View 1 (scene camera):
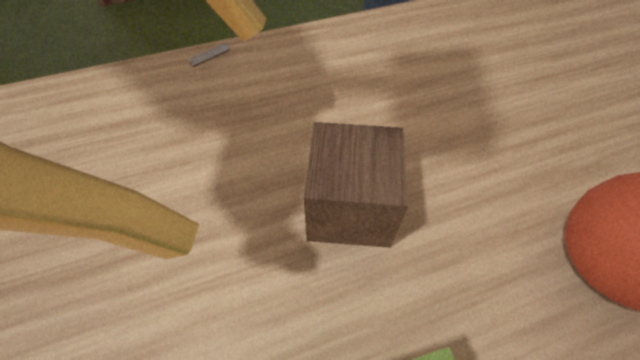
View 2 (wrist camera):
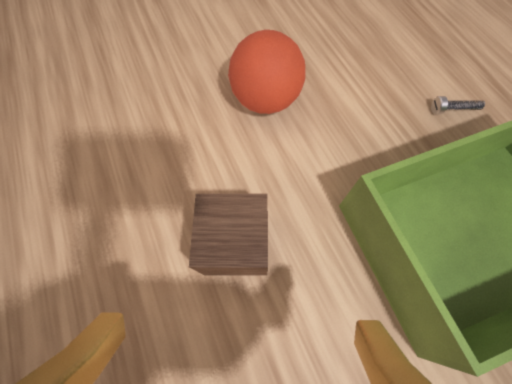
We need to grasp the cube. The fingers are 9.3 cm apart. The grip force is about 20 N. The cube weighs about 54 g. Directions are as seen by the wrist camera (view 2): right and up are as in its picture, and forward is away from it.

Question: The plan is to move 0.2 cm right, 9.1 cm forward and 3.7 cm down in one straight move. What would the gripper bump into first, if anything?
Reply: The table

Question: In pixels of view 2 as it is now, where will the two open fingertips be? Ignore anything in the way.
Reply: [186, 317] and [313, 321]

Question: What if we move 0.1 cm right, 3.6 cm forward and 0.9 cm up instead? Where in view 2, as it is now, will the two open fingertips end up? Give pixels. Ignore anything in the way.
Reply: [157, 277] and [331, 281]

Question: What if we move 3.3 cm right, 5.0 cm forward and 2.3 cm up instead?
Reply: [220, 245] and [382, 249]

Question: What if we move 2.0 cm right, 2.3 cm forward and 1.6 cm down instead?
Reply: [186, 337] and [379, 343]
